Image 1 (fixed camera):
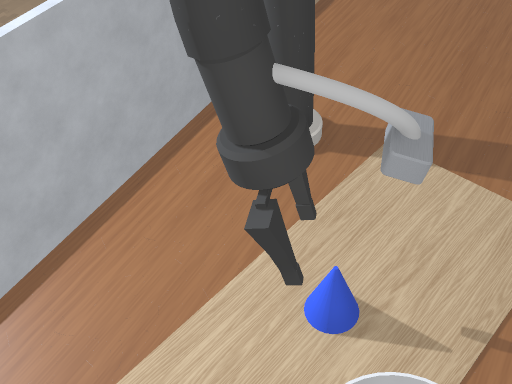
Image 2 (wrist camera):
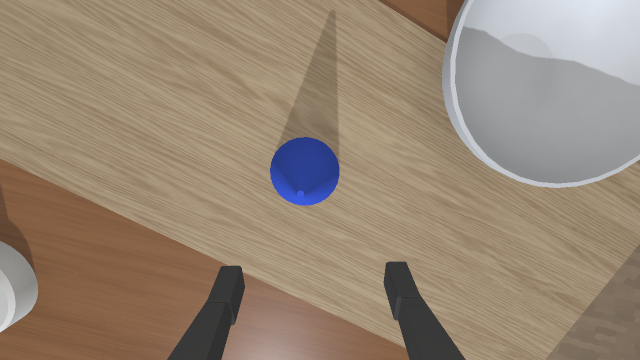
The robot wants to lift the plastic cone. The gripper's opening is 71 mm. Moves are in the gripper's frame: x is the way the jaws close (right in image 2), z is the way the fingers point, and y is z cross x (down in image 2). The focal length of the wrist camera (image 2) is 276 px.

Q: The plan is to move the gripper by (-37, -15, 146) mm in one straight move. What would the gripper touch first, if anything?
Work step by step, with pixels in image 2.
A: Path of the gripper's tip: (314, 275) to (274, 148)
Height above the table: 108 mm to -30 mm
After 91 mm, a finger hits the plastic cone at (330, 179).
Answer: The plastic cone
